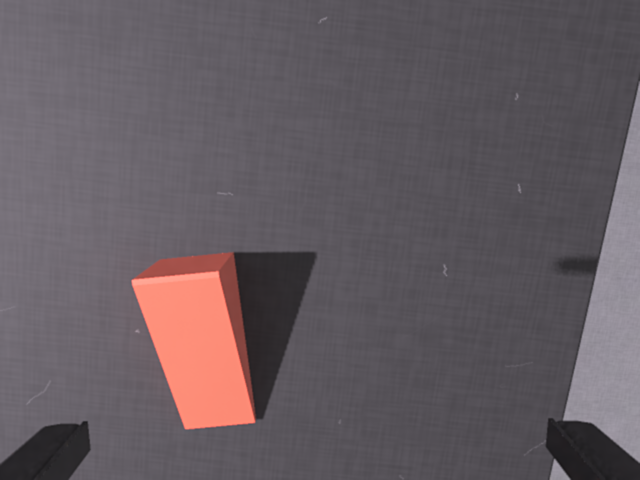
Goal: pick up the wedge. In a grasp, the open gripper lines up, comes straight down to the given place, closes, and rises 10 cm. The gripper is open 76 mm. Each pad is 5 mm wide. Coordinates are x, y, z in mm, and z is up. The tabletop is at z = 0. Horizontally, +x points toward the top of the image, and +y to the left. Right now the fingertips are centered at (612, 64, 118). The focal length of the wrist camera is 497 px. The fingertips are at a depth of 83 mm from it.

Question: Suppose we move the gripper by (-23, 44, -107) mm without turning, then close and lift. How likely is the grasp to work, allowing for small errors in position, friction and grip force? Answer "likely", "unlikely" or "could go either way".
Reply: likely

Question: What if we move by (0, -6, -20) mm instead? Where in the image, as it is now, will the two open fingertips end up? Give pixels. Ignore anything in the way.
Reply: (161, 379) and (530, 377)

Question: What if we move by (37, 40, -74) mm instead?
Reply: (56, 181) and (310, 180)
